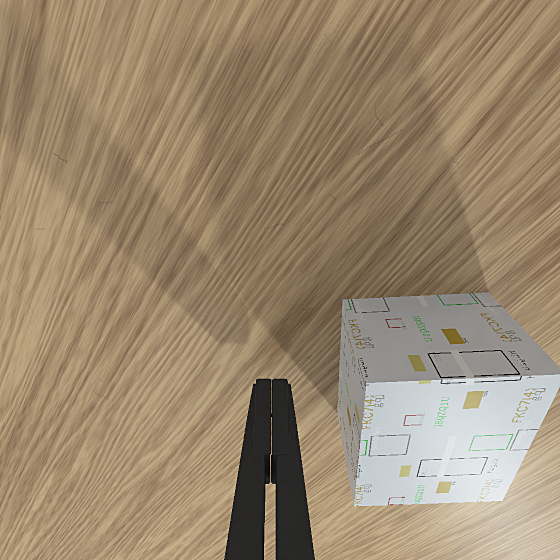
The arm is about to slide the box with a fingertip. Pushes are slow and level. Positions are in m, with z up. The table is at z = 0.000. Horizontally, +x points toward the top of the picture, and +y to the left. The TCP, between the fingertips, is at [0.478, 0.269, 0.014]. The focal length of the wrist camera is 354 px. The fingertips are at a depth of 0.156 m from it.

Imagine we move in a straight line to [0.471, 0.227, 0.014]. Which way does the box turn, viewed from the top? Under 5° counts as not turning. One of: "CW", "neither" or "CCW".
CCW

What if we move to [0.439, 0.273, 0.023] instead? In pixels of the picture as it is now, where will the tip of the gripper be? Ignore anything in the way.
[264, 465]

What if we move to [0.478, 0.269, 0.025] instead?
[271, 413]

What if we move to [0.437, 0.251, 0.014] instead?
[309, 450]
